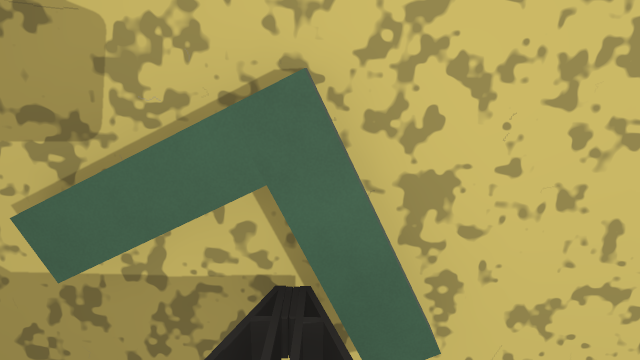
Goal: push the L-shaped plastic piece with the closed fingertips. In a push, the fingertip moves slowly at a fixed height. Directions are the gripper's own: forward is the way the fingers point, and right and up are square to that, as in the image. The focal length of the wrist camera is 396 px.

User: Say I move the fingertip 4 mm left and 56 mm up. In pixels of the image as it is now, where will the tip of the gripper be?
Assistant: (279, 144)

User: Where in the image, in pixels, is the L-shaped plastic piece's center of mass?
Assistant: (259, 215)

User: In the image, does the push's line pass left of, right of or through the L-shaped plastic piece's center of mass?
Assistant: Right of it

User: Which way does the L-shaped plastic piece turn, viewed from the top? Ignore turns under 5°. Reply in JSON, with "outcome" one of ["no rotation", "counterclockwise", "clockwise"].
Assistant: {"outcome": "counterclockwise"}
